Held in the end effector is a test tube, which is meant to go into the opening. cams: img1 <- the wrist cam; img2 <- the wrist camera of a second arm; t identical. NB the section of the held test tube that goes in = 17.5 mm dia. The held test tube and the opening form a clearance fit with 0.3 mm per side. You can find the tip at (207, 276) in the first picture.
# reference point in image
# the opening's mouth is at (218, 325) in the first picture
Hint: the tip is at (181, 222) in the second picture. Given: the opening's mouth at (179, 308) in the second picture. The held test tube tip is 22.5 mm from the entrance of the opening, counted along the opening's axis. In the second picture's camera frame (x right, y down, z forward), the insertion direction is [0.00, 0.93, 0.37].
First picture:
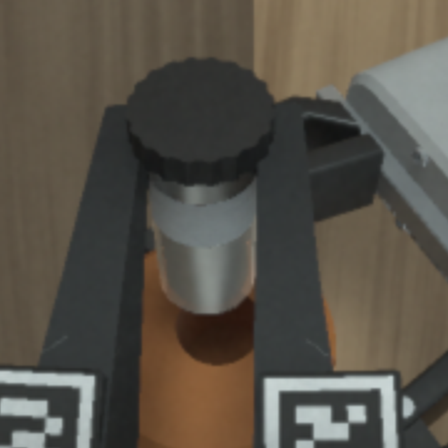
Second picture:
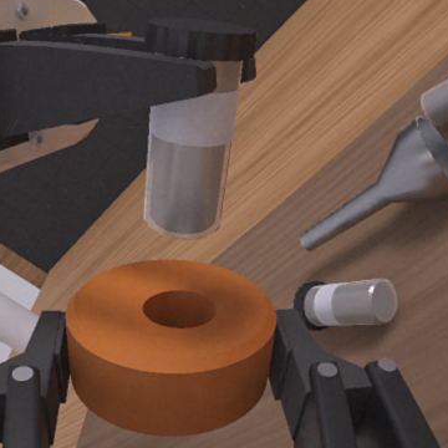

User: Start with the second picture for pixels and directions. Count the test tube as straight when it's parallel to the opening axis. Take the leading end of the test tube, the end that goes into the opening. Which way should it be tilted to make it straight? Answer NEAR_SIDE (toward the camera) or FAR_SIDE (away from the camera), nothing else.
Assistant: NEAR_SIDE

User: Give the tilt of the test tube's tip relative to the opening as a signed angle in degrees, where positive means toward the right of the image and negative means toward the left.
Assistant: -4.1°
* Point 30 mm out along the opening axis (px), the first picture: (202, 256)
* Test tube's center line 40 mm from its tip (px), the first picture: (201, 125)
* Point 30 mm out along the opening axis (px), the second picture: (183, 190)
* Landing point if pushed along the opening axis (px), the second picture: (179, 308)
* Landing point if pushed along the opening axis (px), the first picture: (219, 325)

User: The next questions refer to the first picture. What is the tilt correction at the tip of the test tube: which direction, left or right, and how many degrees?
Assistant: Right, 5.9°

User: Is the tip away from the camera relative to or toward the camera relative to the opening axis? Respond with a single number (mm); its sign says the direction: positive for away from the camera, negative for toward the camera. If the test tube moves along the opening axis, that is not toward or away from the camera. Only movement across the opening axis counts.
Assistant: -0.1
